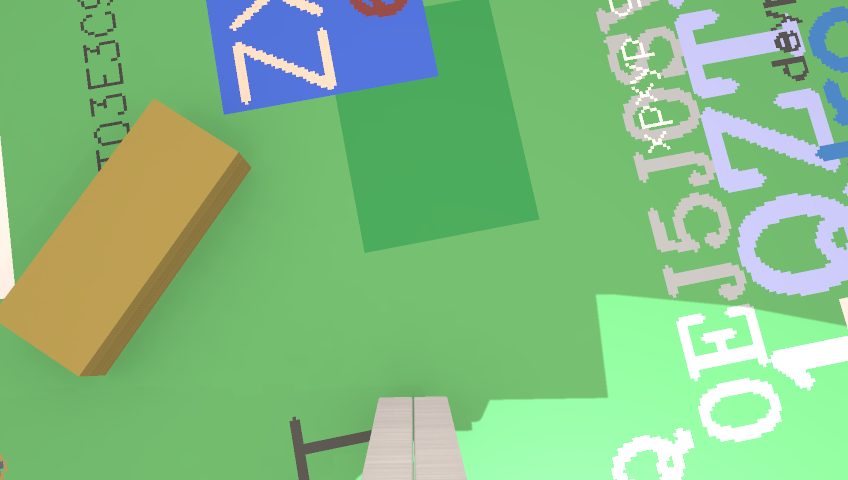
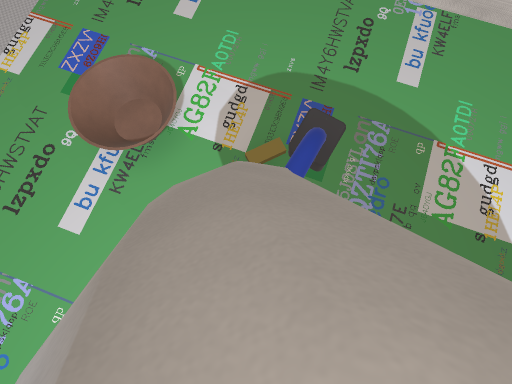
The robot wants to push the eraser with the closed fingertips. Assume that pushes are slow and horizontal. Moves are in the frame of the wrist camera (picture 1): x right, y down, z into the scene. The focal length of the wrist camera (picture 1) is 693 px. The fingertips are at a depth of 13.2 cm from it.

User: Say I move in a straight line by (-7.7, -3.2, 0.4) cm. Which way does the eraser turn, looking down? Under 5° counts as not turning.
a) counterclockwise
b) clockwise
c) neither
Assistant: b

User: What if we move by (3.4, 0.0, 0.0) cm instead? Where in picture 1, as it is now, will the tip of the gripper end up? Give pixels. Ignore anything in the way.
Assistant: (590, 422)
